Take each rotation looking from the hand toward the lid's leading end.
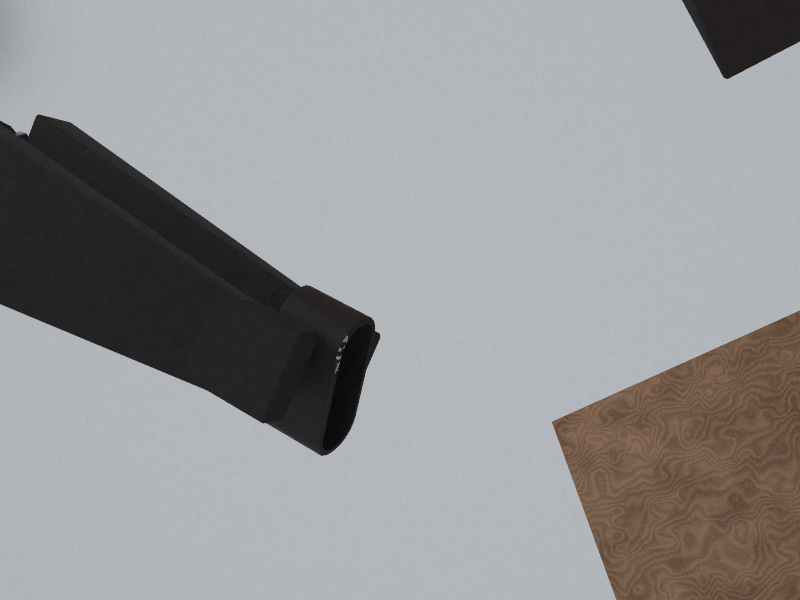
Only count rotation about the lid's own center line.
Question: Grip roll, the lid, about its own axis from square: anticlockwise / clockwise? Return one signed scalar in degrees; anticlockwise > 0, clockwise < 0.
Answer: -23.8
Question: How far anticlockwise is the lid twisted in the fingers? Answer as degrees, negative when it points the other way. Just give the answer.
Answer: -23.8
